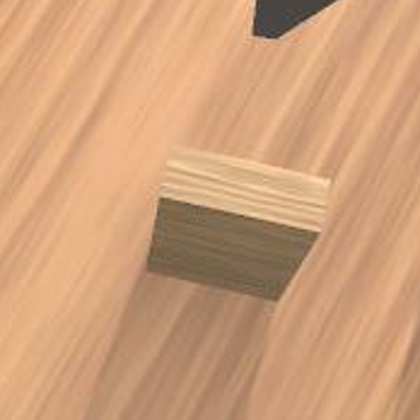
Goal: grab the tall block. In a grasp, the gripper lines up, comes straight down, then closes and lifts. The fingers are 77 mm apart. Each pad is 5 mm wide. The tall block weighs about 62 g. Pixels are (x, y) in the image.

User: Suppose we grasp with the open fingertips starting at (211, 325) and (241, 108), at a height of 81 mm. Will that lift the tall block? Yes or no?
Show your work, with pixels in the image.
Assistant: Way in: clear.
The fingers overlap it by 24 mm from their tips.
Width at the pads: 19 mm
Once gripped, the pads press on it head-on.
Weight: about 62 g
Center of mass: (229, 229), 3 mm horizontally from the middle of where it's gripped
The pads can hold that.
Answer: Yes
